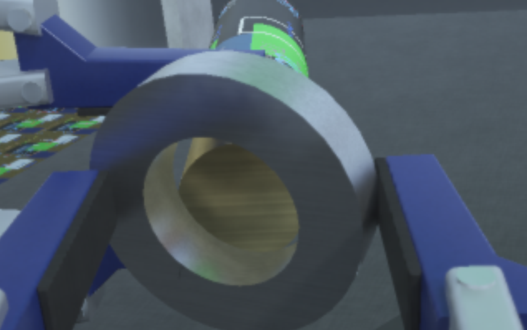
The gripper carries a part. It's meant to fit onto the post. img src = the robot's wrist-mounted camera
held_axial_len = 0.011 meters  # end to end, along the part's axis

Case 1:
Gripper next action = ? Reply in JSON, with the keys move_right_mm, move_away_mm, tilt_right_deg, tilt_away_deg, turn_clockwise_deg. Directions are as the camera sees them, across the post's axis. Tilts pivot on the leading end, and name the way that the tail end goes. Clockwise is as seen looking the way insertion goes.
{"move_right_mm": 0.0, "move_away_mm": 8.2, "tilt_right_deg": 20, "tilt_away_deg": -8, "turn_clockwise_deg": 0}

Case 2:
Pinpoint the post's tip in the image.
(242, 203)

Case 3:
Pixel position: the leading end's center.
(244, 184)

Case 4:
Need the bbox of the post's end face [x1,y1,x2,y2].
[177, 143, 306, 260]

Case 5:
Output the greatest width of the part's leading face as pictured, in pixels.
279

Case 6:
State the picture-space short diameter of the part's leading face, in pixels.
224

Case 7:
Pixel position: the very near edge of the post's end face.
(248, 143)

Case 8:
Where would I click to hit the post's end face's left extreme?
(177, 197)

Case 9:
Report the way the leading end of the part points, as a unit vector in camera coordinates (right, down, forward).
[0.35, -0.47, 0.81]

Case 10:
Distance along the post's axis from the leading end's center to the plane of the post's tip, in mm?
9.0 mm

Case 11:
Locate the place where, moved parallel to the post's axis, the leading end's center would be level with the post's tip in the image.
(246, 165)
